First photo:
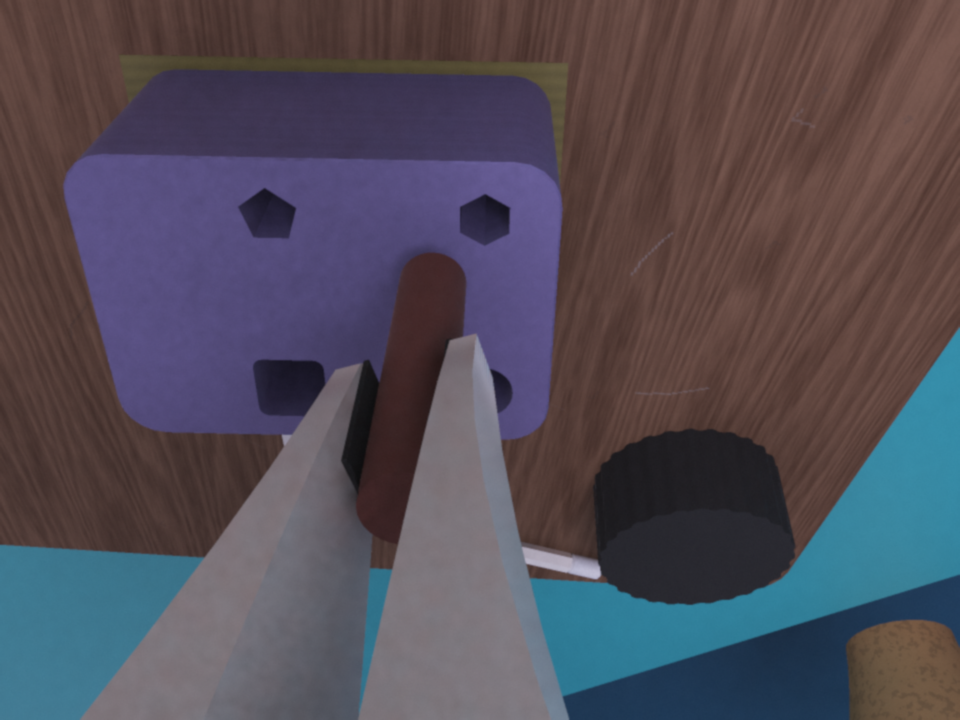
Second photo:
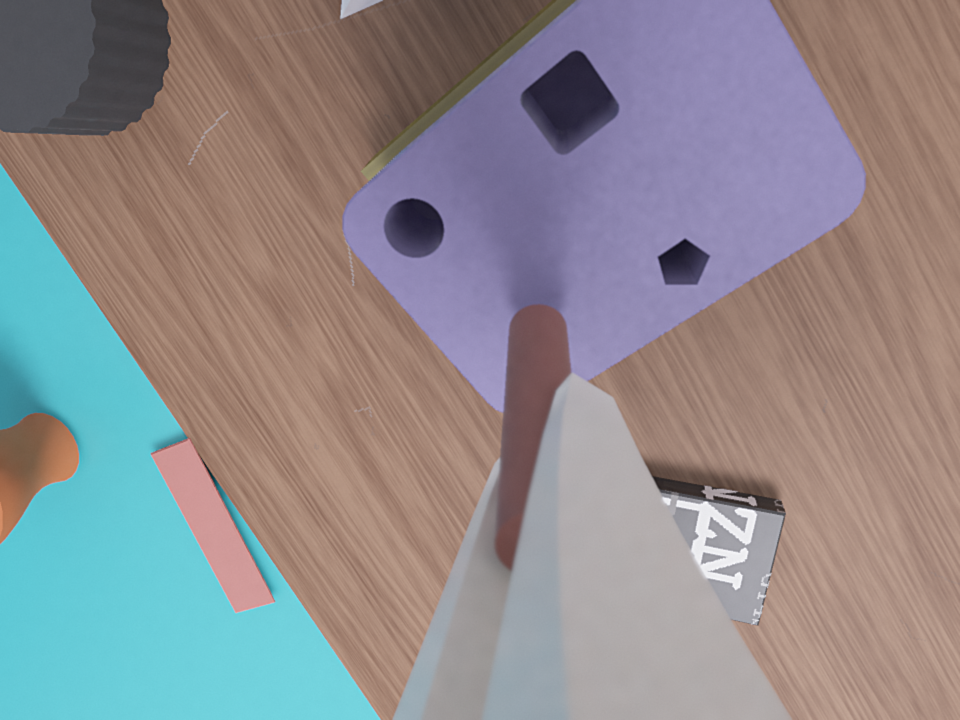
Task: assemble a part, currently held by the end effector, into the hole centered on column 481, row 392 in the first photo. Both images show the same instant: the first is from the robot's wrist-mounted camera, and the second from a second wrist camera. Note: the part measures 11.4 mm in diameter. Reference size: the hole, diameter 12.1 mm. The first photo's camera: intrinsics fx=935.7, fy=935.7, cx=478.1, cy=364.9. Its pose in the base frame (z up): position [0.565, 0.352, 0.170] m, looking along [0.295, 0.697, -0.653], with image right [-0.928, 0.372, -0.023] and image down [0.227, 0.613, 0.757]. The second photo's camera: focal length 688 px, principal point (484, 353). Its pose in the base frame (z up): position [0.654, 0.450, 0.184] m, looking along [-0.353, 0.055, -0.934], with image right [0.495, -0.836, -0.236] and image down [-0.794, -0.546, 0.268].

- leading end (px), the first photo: (433, 282)
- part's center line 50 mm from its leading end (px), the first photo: (409, 468)
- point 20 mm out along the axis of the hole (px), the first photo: (479, 461)
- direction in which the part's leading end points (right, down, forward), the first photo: [0.02, -0.54, 0.84]
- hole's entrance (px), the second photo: (413, 228)
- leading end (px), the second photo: (537, 330)
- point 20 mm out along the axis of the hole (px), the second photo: (392, 262)
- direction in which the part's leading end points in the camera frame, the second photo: [0.06, -0.48, 0.87]
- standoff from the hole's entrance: 7.7 mm
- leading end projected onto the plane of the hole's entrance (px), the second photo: (538, 314)
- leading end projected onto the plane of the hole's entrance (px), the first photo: (435, 260)
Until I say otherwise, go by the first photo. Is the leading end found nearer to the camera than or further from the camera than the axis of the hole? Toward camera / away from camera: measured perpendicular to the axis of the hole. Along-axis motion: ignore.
nearer
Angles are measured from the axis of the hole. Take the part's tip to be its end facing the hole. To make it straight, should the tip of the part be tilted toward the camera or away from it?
The tip should be tilted 3° toward the camera.
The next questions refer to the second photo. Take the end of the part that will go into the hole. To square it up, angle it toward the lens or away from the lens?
Away from the lens
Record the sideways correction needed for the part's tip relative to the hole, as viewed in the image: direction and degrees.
Right, 2°
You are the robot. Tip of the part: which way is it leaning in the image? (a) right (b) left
b
